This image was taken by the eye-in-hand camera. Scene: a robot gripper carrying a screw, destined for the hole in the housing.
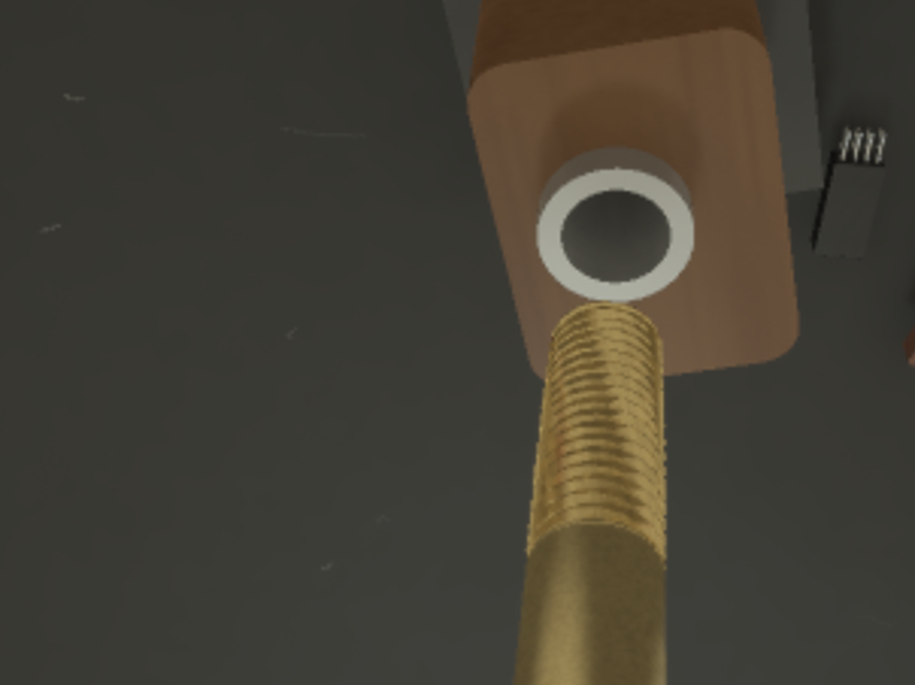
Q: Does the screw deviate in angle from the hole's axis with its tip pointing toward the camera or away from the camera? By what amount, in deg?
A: away, 4 degrees
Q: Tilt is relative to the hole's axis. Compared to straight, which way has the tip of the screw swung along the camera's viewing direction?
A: Away from the camera
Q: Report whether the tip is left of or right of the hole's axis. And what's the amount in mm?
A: left, 1.9 mm
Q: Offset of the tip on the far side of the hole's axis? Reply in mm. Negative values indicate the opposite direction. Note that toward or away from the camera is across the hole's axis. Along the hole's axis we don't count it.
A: +3.0
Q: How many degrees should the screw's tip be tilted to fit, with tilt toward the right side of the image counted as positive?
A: -2°
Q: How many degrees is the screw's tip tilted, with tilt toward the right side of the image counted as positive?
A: 2°
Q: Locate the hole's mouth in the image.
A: (615,237)
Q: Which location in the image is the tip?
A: (605,346)
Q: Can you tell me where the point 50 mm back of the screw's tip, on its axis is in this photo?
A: (594,597)
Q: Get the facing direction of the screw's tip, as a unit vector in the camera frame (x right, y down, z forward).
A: [0.04, -0.53, 0.85]
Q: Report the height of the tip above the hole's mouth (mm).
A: 23.2 mm
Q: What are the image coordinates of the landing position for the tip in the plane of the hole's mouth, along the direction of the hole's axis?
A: (603,254)
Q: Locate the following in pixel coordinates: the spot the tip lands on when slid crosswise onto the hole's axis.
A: (619,328)
